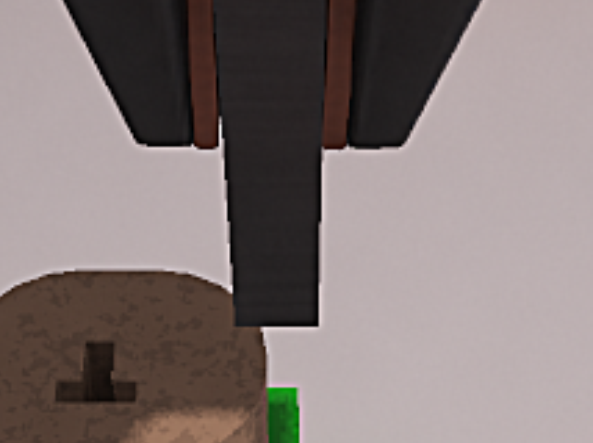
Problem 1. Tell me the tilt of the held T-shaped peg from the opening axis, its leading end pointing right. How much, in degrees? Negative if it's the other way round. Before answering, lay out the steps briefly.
Leading end at [276, 295]
20 mm back along its center line: [272, 95]
If it were straight, that would be at [276, 93]
The difference has a component of 4.2 px left
At about 13.57 px/mm, that's 4.2 / 13.57 = 0.3 mm
Its back end leans asin(0.3 / 20) = 1° that way, so its leading end points right
Final answer: 1

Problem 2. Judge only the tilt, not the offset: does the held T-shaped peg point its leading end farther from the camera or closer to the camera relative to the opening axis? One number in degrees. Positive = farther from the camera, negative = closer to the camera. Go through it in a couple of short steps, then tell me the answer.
If it were straight, the held T-shaped peg would be seen about 45° from end-on
It's seen about 44° from end-on
Its back end leans 45 - 44 = 1° closer to the camera, so its leading end points farther from the camera
Final answer: 1

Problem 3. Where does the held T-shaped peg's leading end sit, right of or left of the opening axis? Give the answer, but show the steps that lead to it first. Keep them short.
Leading end at [276, 295], opening at [97, 370]
Gap along the axis ≈ 9.8 mm
Pushed straight in, it lands at [276, 371]
Its miss has a component of 178.5 px right
Scale that way ≈ 10.44 px/mm
Offset = 178.5 / 10.44 = 17.1 mm
Final answer: Right

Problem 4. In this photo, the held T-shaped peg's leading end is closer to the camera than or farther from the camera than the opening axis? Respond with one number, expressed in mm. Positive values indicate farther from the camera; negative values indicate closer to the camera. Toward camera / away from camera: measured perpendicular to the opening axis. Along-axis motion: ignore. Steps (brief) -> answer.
Leading end at [276, 295], opening at [97, 370]
Gap along the axis ≈ 9.8 mm
Pushed straight in, it lands at [276, 371]
Its miss has a component of 16.4 px closer to the camera
Scale that way ≈ 8.0 px/mm
Offset = 16.4 / 8.0 = 2.0 mm
Final answer: -2.0

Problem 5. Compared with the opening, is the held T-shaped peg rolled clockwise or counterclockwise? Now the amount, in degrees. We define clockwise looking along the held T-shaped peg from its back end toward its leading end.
0°

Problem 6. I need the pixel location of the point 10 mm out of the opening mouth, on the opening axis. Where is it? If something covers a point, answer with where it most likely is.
[82, 293]

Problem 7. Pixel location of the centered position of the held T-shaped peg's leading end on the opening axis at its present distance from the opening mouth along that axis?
[82, 294]
